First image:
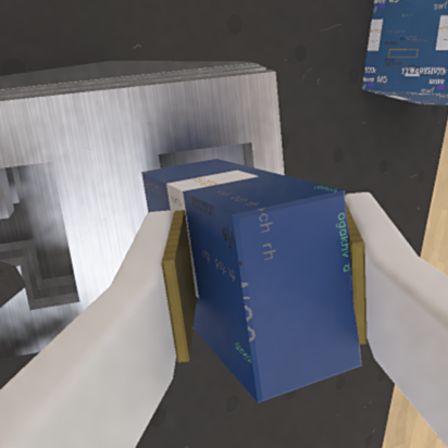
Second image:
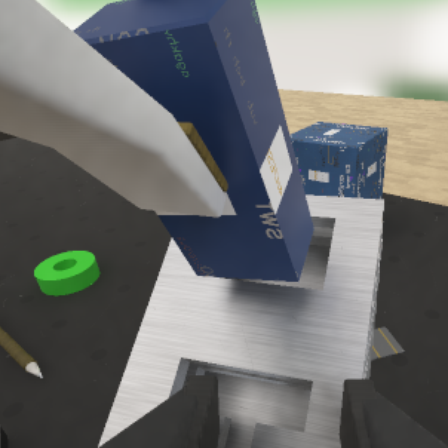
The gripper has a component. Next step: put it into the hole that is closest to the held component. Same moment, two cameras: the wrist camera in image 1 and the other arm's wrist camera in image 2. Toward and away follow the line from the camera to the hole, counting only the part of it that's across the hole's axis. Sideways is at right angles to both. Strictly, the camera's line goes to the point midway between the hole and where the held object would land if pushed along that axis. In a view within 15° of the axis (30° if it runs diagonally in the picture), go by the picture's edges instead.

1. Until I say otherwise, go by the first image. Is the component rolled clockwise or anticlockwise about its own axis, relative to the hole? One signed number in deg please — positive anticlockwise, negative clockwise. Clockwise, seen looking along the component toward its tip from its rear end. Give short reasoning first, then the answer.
Across its tip, its midline runs from [179, 167] to [196, 278]
Matched to the hole, that would run from [179, 167] to [196, 278]
So it's rolled about 0°
Answer: 0
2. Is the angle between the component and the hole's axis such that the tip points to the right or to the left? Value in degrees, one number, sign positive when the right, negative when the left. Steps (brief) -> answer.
Tip at [188, 224]
50 mm back along its center line: [258, 268]
If it were straight, that would be at [205, 305]
The difference has a component of 61.4 px to the right
At about 4.98 px/mm, that's 61.4 / 4.98 = 12.3 mm
Its rear end leans asin(12.3 / 50) = 14° that way, so its tip points to the left
Answer: -14
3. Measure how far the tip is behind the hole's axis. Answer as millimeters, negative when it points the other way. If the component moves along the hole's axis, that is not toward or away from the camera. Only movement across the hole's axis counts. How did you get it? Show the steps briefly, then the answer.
The first image: tip at [188, 224], hole at [213, 212]
The second image: tip at [256, 253], hole at [273, 247]
Let g be the gap along the axis, d the offset away from the first image's camera, and s the offset to the right in the first image
s ≈ -7.8 mm
In the first image it looks 0.7 mm out along the axis: 0.33 g + 0.94 d + 0.06 s = 0.7
In the second image it looks 0.3 mm out along the axis: 0.51 g - 0.38 d + 0.77 s = 0.3
Solving: g = 10.5 mm, d = -2.5 mm
Answer: -2.5
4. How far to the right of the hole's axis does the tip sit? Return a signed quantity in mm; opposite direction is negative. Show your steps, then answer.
Tip at [188, 224], hole at [213, 212]
Gap along the axis ≈ 10.6 mm
Pushed straight in, it lands at [185, 212]
Its miss has a component of 26.5 px to the left
Scale that way ≈ 3.39 px/mm
Offset = 26.5 / 3.39 = 7.8 mm
Answer: -7.8
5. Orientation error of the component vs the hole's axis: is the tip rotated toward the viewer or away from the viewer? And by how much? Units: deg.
4 degrees away
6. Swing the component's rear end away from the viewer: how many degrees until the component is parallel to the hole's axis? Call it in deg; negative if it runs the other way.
4
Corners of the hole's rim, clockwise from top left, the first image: [158, 154], [251, 142], [263, 266], [176, 280]
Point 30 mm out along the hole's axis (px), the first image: [226, 249]
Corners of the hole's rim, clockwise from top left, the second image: [229, 210], [335, 218], [322, 290], [210, 276]
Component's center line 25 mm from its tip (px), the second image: [229, 193]
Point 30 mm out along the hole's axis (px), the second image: [250, 197]
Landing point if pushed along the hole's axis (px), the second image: [264, 267]
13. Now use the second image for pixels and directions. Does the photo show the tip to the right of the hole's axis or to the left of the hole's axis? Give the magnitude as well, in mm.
5.9 mm left
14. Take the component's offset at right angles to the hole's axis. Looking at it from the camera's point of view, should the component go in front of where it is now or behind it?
behind
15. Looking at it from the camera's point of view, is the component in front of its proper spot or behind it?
front
